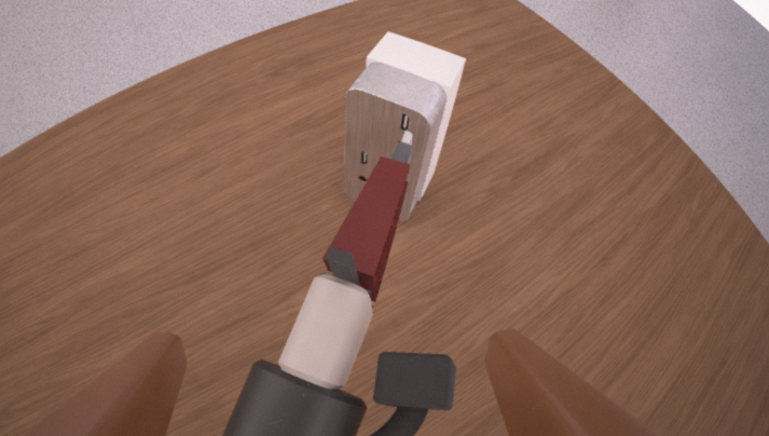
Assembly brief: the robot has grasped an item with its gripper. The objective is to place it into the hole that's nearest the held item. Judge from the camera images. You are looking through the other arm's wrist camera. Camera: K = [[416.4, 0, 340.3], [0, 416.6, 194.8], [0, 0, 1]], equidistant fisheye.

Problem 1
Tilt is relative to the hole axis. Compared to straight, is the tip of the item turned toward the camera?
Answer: Yes

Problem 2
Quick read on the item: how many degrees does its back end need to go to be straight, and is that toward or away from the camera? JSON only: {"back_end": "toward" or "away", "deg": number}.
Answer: {"back_end": "toward", "deg": 5.8}

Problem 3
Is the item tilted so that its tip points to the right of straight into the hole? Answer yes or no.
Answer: no

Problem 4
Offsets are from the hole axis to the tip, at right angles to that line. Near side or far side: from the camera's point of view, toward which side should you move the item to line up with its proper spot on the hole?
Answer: Far side

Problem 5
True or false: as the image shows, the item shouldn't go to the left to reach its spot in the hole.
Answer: False
